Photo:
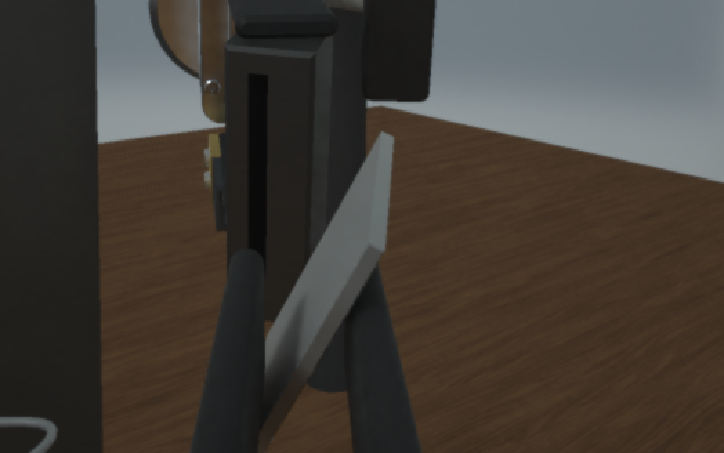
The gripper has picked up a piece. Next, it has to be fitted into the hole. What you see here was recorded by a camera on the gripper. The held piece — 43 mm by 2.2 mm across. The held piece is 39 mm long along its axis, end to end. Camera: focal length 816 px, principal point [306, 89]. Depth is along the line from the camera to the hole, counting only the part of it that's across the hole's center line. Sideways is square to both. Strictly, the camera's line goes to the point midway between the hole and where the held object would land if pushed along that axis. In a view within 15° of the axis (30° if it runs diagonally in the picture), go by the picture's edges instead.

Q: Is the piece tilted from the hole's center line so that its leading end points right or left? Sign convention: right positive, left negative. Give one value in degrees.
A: -2

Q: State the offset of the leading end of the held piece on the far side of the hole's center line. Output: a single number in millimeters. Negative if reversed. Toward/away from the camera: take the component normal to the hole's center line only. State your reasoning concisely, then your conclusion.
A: Leading end at [327, 240], hole at [257, 180]
Gap along the axis ≈ 21.9 mm
Pushed straight in, it lands at [348, 181]
Its miss has a component of 37.6 px to the near side
Scale that way ≈ 4.5 px/mm
Offset = 37.6 / 4.5 = 8.4 mm
Answer: -8.4

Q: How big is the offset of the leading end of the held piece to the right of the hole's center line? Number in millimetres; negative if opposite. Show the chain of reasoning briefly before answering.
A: Leading end at [327, 240], hole at [257, 180]
Gap along the axis ≈ 21.9 mm
Pushed straight in, it lands at [348, 181]
Its miss has a component of 82.8 px right
Scale that way ≈ 5.15 px/mm
Offset = 82.8 / 5.15 = 16.1 mm
Answer: 16.1

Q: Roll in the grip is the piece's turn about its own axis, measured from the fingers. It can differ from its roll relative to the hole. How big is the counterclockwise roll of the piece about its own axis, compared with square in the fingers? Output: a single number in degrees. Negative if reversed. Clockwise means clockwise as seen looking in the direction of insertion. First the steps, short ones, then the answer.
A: Across its leading end, its midline runs from [321, 237] to [333, 243]
Square in the fingers, that would run from [321, 239] to [334, 240]
So it's rolled about 26° clockwise
Answer: -26

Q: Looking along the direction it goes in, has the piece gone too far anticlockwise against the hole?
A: No

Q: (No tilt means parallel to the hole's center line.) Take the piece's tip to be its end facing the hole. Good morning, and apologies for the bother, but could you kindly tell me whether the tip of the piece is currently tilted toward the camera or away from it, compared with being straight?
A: Away

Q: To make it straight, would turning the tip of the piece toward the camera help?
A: Yes
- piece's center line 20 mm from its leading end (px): [313, 303]
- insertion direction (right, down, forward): [0.20, -0.35, 0.91]
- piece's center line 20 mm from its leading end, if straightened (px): [302, 311]
